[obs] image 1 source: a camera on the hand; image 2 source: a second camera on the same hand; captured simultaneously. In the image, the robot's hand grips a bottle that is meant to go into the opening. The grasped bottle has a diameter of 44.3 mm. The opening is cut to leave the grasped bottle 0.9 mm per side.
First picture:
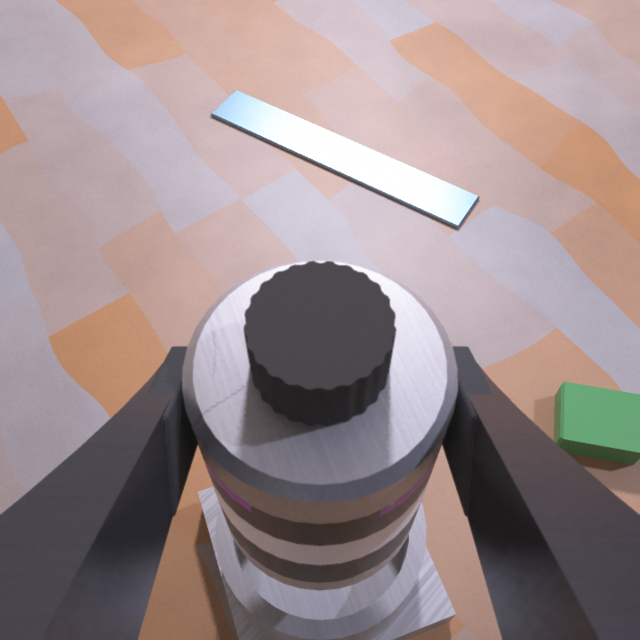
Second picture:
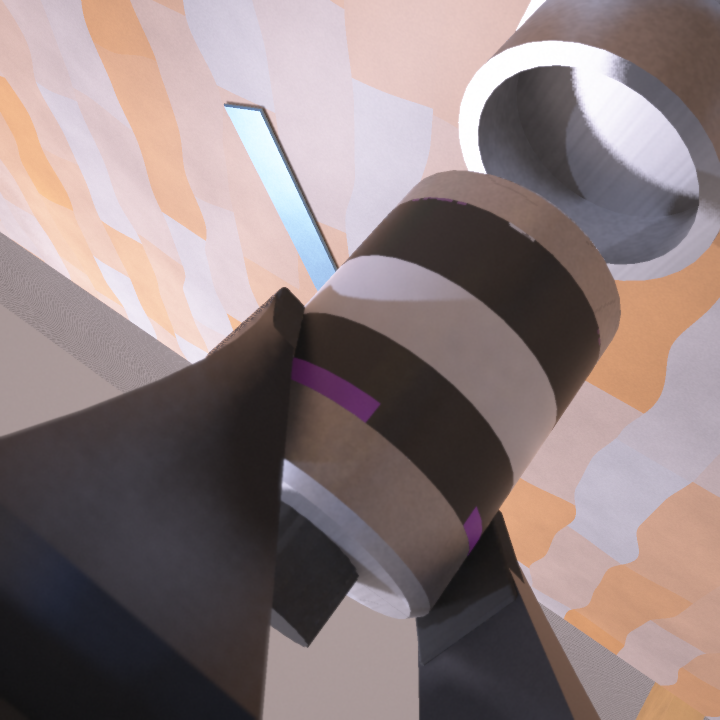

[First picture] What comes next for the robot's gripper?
It's lined up and straight, so guide it straight in.
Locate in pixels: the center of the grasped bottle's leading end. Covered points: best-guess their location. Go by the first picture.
(320, 492)
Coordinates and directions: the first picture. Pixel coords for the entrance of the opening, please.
(321, 525)
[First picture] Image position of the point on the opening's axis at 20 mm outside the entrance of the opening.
(321, 500)
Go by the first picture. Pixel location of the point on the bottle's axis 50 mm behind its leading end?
(319, 393)
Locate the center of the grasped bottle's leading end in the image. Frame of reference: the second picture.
(509, 265)
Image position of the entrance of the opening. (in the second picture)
(580, 173)
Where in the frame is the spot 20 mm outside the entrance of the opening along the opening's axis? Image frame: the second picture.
(527, 240)
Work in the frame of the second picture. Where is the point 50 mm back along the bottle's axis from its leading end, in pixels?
(343, 476)
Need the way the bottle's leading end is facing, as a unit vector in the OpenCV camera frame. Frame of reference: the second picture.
[0.59, -0.70, 0.39]
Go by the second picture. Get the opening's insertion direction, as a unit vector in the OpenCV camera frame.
[0.59, -0.70, 0.39]
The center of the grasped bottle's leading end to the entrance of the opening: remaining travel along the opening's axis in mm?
26.7 mm
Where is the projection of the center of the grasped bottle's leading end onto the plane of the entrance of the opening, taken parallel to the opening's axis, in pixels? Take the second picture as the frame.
(581, 173)
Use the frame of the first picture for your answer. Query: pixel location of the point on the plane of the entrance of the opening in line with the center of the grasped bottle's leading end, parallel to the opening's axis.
(320, 526)
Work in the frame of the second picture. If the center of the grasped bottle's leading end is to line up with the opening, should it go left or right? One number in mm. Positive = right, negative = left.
-0.3
